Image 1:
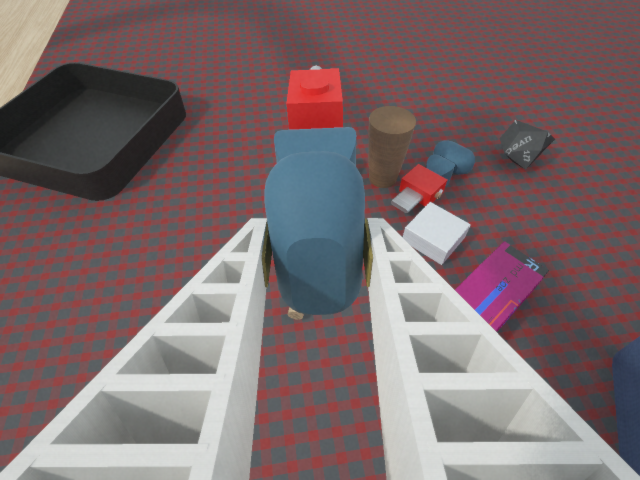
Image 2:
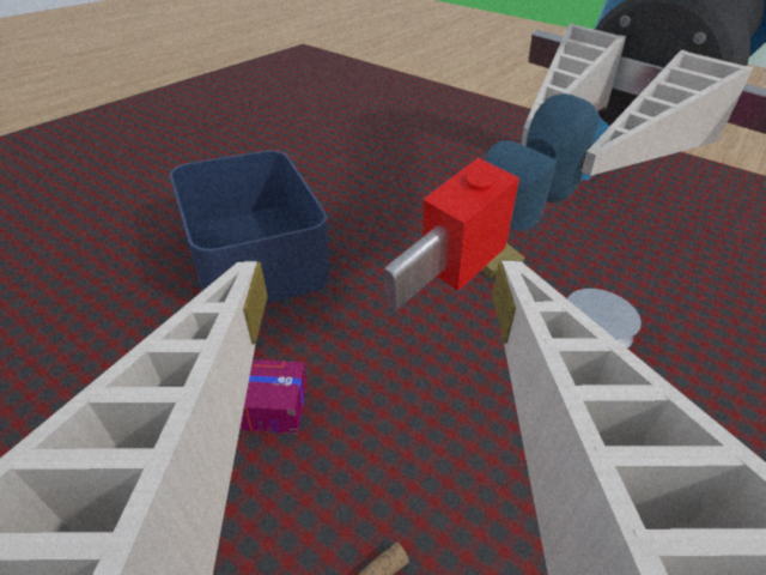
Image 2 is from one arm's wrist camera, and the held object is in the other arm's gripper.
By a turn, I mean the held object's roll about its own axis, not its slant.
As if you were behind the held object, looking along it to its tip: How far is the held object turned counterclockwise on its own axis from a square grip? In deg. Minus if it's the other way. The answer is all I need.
3
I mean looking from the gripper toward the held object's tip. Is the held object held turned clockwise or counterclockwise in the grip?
counterclockwise
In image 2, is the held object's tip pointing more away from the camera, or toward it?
toward
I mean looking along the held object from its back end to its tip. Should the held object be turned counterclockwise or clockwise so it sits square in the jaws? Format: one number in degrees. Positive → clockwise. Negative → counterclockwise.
3
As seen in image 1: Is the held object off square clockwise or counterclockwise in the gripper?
counterclockwise
